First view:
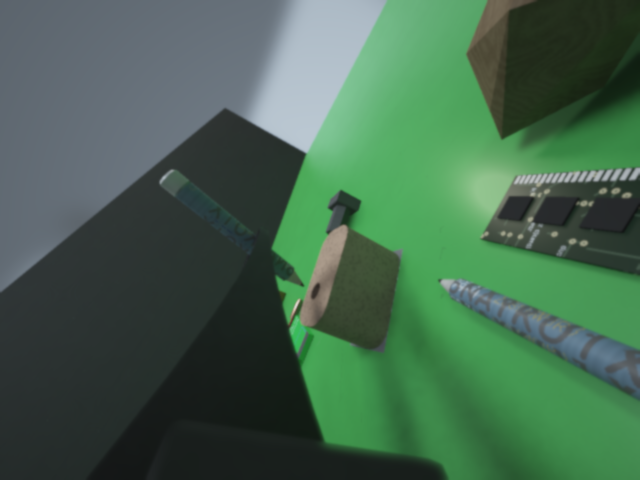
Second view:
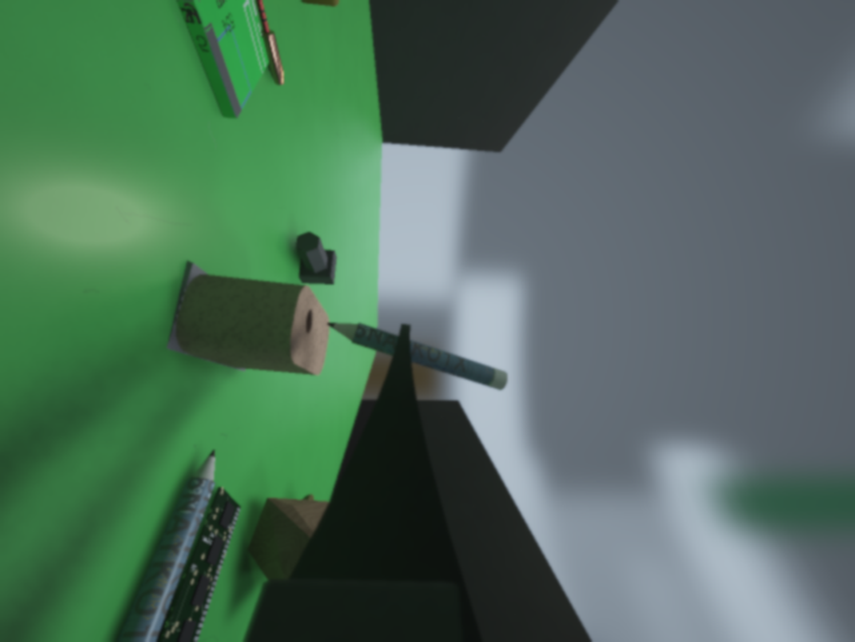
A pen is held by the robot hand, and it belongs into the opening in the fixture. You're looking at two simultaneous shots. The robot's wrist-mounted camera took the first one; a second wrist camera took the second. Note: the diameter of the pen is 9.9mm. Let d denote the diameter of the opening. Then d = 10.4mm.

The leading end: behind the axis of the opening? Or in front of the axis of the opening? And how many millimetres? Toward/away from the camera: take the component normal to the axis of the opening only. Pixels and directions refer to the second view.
0 mm

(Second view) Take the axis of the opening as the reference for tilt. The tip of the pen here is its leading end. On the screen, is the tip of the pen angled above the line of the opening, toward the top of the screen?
Yes

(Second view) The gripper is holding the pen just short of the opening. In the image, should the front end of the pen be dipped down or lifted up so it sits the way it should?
down

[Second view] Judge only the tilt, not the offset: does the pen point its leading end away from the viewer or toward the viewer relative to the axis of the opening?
toward
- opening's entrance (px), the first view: (315, 290)
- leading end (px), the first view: (303, 286)
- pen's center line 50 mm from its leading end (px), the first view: (236, 231)
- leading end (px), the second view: (327, 323)
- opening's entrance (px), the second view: (309, 321)
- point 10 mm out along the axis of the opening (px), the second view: (332, 323)
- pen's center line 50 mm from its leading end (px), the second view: (431, 357)
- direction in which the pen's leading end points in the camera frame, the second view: [-0.92, -0.32, -0.20]
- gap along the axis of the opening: 8 mm
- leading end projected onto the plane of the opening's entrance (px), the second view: (309, 321)
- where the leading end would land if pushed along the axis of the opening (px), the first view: (315, 291)
